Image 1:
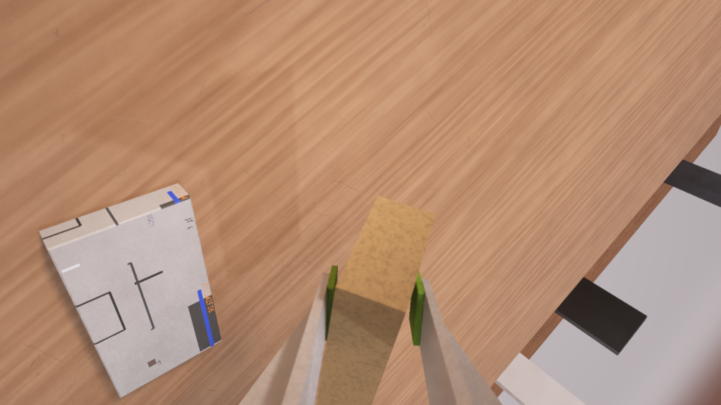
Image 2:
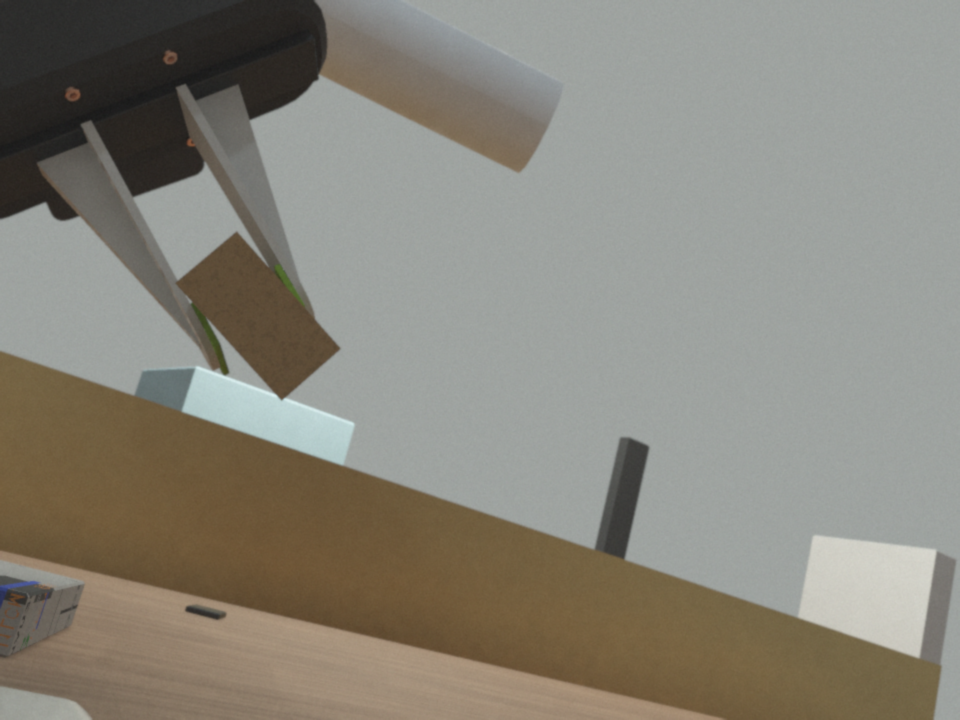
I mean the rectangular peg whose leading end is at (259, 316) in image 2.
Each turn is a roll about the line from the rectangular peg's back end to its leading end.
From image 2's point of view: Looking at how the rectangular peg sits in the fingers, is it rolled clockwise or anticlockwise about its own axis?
anticlockwise
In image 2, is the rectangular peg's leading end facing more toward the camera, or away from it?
toward
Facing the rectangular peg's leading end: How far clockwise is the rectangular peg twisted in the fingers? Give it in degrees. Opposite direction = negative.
-16.0
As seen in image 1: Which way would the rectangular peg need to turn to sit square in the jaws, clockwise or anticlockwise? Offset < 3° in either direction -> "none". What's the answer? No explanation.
anticlockwise
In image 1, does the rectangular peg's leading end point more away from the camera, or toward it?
away
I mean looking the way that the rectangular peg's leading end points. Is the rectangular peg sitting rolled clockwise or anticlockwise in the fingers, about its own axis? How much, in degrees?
clockwise, 16.0°
